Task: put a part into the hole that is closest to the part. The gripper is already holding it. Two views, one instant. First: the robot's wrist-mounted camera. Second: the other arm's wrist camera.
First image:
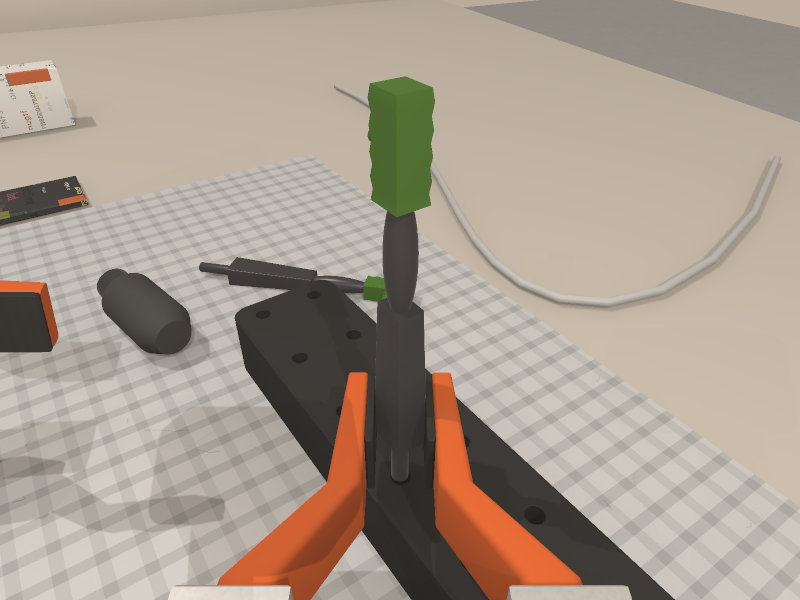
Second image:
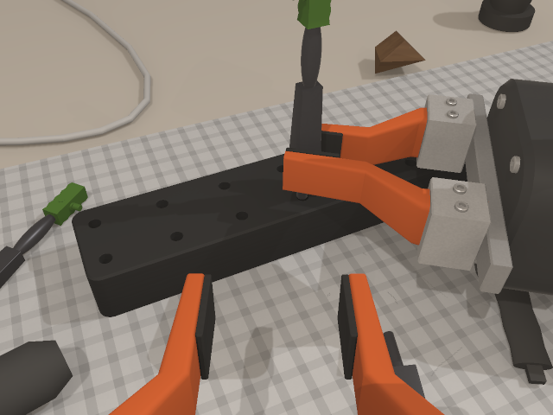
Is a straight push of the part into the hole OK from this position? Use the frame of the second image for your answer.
Yes. It's lined up and straight, so push it straight in.
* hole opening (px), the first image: [400, 476]
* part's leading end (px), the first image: [399, 474]
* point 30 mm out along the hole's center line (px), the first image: [400, 382]
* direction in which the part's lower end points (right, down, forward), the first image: [0.00, 0.81, 0.59]
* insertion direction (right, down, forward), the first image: [0.00, 0.81, 0.59]
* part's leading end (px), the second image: [301, 196]
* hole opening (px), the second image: [302, 196]
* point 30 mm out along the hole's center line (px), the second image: [306, 133]
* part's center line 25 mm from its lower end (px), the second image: [305, 144]
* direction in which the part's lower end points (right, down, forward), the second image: [-0.01, 0.72, 0.70]
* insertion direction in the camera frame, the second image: [-0.01, 0.71, 0.70]
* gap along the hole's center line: 0.0004 m
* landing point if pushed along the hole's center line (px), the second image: [301, 196]
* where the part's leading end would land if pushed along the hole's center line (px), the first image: [399, 475]
